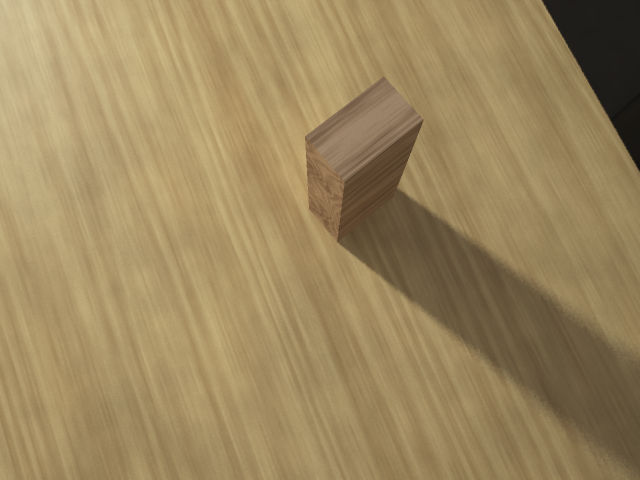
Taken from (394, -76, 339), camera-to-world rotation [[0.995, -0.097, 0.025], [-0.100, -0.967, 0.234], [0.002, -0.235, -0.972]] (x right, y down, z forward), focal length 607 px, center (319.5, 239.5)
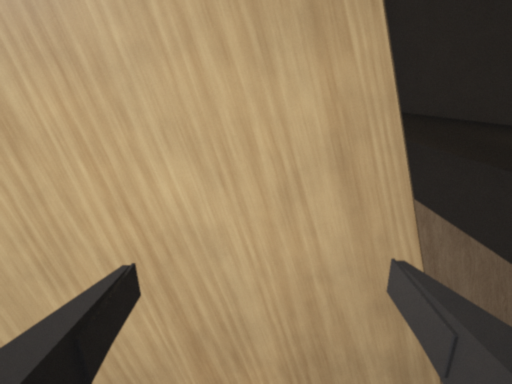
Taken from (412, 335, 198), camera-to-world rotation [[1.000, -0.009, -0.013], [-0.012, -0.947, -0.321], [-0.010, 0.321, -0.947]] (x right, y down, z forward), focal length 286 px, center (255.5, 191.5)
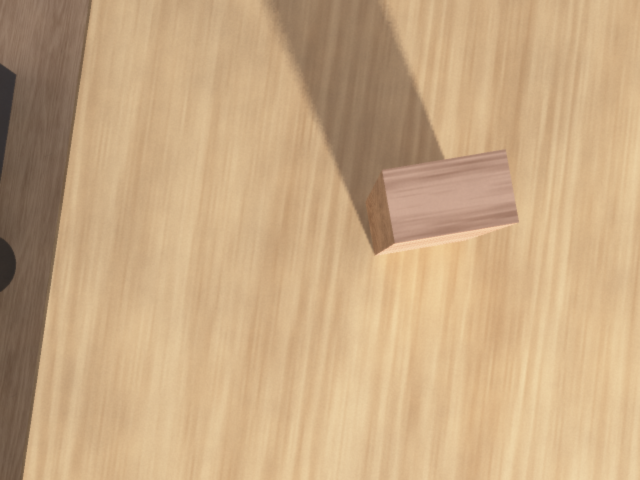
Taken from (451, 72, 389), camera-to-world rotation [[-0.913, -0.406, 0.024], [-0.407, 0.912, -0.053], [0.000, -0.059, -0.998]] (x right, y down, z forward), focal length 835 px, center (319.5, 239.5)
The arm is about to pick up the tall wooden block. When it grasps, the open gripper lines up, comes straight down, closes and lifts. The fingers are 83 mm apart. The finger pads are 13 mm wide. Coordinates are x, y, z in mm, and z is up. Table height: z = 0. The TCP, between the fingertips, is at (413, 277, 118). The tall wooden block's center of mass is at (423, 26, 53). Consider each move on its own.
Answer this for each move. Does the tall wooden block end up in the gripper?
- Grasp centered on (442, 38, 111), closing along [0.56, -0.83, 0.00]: No
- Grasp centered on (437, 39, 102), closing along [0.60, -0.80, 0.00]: Yes
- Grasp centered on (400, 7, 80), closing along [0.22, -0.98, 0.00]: No
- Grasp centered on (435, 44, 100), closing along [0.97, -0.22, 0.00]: No
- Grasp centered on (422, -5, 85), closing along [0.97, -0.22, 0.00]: No
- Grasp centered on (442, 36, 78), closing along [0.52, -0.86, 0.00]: Yes
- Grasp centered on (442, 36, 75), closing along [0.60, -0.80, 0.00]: Yes
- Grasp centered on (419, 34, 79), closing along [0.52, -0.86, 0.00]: Yes
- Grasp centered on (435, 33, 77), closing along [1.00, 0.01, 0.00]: No
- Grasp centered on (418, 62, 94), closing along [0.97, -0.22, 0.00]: No
